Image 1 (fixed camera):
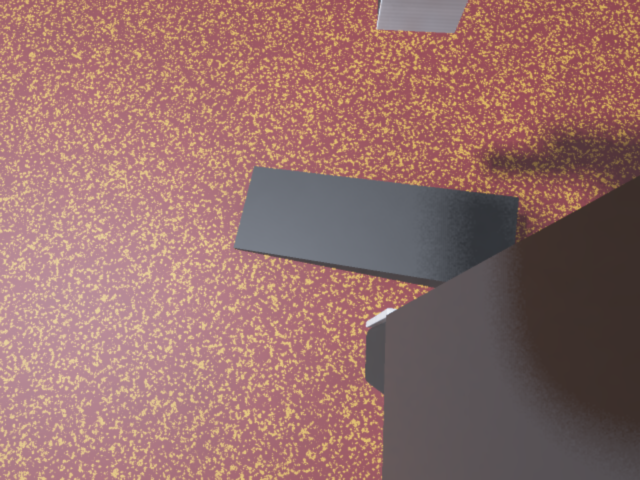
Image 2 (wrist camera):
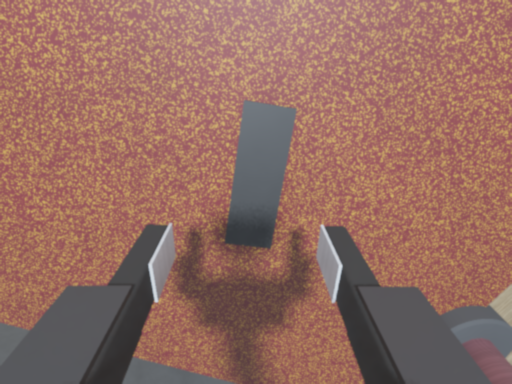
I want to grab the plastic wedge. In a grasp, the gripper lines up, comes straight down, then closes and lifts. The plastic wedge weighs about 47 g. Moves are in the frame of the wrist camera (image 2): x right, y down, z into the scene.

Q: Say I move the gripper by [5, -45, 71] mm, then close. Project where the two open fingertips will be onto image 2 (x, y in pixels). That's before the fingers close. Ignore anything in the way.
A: [208, 166] and [304, 168]

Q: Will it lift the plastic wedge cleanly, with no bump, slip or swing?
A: Yes

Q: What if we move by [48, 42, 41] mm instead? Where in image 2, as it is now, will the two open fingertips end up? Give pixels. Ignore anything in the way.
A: [264, 291] and [375, 292]

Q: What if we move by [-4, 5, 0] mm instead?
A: [165, 250] and [310, 251]

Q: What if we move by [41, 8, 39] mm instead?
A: [254, 242] and [367, 243]

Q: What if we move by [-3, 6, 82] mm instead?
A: [200, 229] and [291, 230]
